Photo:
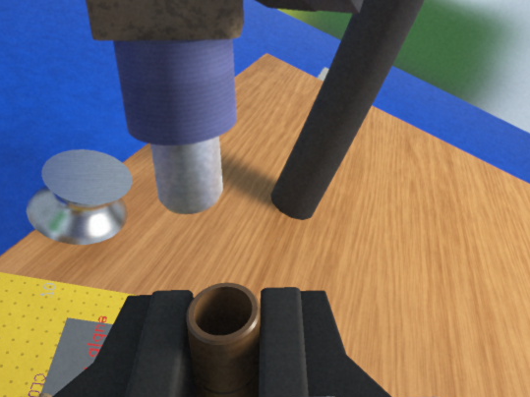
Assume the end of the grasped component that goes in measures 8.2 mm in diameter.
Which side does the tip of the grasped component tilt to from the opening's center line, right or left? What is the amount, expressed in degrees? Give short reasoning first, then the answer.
Tip at (191, 197)
20 mm back along its center line: (175, 48)
If it were straight, that would be at (175, 51)
The difference has a component of 0.2 px left
At about 9.25 px/mm, that's 0.2 / 9.25 = 0.0 mm
Its tail end leans asin(0.0 / 20) = 0° that way
=> 0°
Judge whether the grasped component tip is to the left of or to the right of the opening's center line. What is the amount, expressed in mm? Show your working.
Tip at (191, 197), opening at (223, 309)
Gap along the axis ≈ 25.2 mm
Pushed straight in, it lands at (205, 327)
Its miss has a component of 19.6 px left
Scale that way ≈ 6.45 px/mm
Offset = 19.6 / 6.45 = 3.0 mm
=> left, 3.0 mm
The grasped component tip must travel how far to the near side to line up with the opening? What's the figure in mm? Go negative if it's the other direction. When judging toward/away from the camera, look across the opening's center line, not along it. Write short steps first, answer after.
Tip at (191, 197), opening at (223, 309)
Gap along the axis ≈ 25.2 mm
Pushed straight in, it lands at (205, 327)
Its miss has a component of 14.5 px to the near side
Scale that way ≈ 5.35 px/mm
Offset = 14.5 / 5.35 = 2.7 mm
=> -2.7
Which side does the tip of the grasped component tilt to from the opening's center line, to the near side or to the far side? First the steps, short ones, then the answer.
If it were straight, the grasped component would be seen about 53° from end-on
It's seen about 56° from end-on
Its tail end leans 56 - 53 = 3° to the far side, so its tip points to the near side
=> near side
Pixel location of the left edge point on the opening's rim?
(193, 315)
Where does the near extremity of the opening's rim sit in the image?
(226, 335)
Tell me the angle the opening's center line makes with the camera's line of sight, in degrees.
40°
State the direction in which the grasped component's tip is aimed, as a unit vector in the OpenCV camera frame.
[0.00, 0.92, 0.40]
